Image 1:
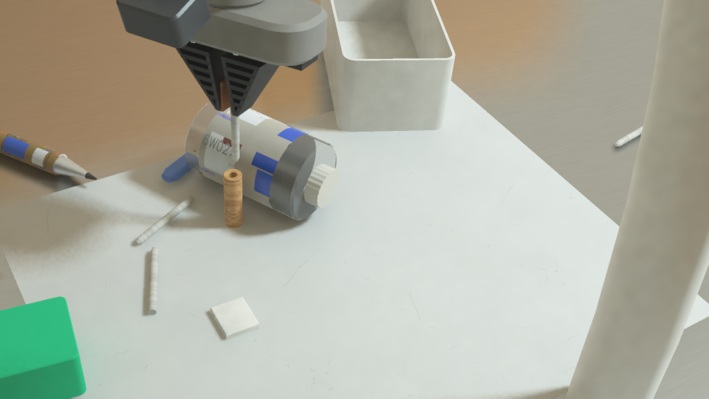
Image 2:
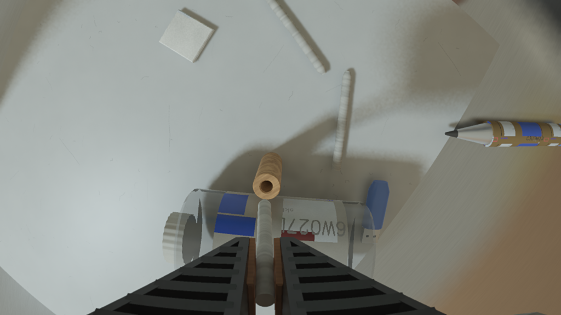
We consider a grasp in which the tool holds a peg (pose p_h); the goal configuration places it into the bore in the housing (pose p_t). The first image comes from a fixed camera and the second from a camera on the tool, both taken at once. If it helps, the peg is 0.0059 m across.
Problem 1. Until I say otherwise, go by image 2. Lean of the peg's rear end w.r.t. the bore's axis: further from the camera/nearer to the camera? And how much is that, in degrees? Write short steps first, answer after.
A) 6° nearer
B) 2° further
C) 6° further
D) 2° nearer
Leading end at x=264, y=202
50 mm back along its center line: x=264, y=272
If it were straight, that would be at x=253, y=259
The difference has a component of 12.2 px further from the camera
At about 2.55 px/mm, that's 12.2 / 2.55 = 4.8 mm
Its rear end leans asin(4.8 / 50) = 6° that way, so its leading end points nearer to the camera
So: C
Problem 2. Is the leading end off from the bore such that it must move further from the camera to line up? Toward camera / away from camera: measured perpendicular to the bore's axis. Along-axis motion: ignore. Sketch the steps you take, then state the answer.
Image 2: leading end at x=264, y=202, bore at x=266, y=186
Image 1: leading end at x=235, y=160, bore at x=232, y=174
Let g be the gap along the axis, d the offset away from image 2's camera, and s the offset to the right in image 2
s ≈ 0.5 mm
In image 2 it looks 7.2 mm out along the axis: 0.32 g + 0.95 d = 7.2
In image 1 it looks 10.2 mm out along the axis: 0.77 g + 0.45 d + 0.45 s = 10.2
Solving: g = 10.6 mm, d = 4.0 mm
So: No
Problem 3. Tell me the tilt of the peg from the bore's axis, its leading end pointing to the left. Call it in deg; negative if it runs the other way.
5
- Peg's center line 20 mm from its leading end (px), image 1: x=235, y=137
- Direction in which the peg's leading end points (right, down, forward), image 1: [-0.06, 0.83, 0.55]
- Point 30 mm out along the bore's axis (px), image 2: x=261, y=210
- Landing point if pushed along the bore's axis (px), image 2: x=266, y=194
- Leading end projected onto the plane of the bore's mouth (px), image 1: x=235, y=171
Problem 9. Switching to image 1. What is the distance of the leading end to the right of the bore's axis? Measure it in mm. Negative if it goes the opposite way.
2.5
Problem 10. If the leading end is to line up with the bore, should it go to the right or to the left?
Left
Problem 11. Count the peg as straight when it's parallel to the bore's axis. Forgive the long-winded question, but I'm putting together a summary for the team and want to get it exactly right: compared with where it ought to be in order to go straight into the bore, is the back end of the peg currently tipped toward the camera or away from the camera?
Away
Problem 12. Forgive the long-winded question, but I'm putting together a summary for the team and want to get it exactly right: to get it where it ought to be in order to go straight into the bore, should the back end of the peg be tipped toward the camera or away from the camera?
Toward
